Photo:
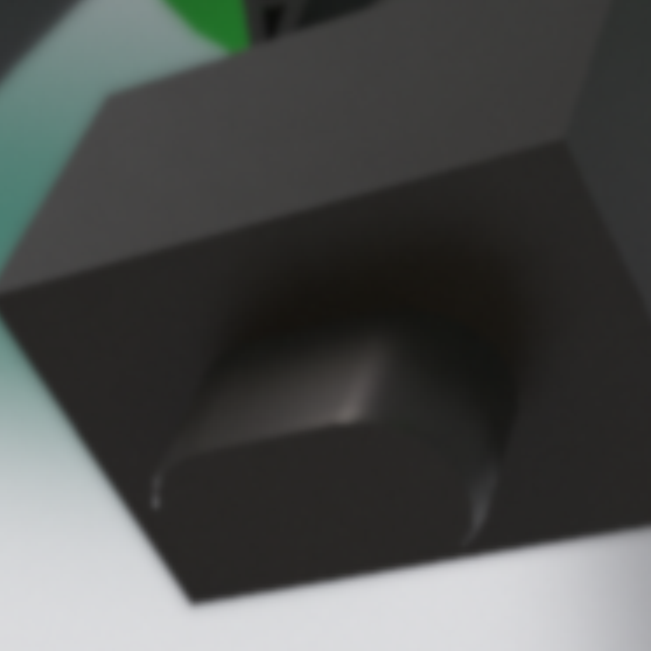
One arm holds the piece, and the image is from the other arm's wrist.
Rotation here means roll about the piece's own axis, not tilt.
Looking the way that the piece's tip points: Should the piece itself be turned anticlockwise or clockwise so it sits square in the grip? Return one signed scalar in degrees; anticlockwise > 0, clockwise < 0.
+9
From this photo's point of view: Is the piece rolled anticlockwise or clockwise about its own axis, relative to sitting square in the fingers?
anticlockwise
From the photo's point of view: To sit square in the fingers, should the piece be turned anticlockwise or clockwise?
clockwise
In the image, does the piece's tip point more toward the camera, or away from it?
toward
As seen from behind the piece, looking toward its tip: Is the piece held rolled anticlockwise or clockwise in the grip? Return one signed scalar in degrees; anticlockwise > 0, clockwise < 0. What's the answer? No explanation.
-9
